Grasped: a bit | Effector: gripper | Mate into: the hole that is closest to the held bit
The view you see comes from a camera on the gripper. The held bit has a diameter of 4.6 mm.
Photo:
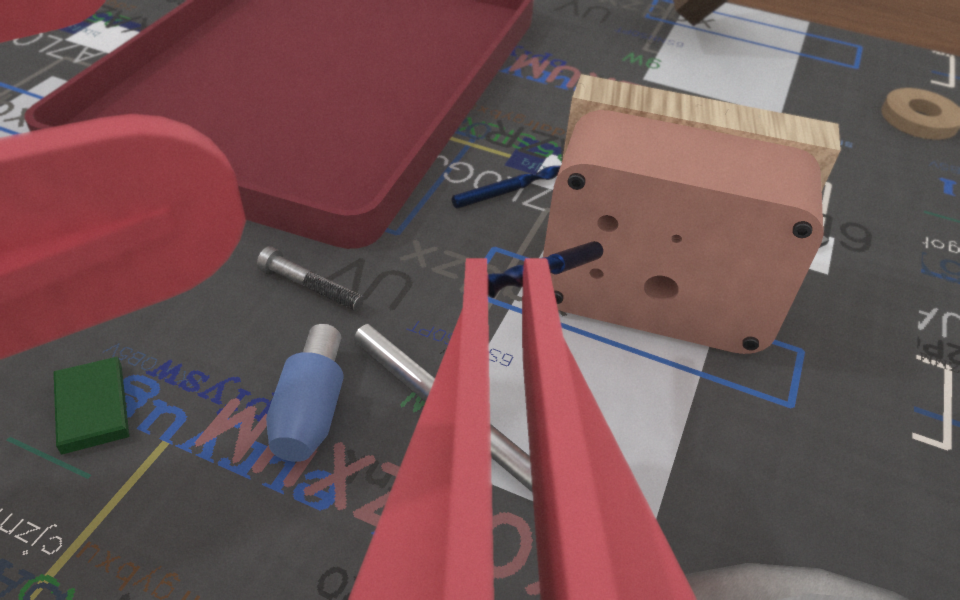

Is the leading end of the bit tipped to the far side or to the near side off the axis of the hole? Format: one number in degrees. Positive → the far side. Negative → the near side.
28
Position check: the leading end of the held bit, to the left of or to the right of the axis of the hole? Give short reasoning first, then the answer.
Leading end at [595, 250], hole at [607, 223]
Gap along the axis ≈ 11.4 mm
Pushed straight in, it lands at [602, 222]
Its miss has a component of 5.2 px left
Scale that way ≈ 3.93 px/mm
Offset = 5.2 / 3.93 = 1.3 mm
Final answer: left
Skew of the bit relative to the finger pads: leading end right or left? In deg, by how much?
right, 29°
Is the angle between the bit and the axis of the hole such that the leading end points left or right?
right
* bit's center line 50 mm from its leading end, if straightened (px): [553, 405]
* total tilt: 33°
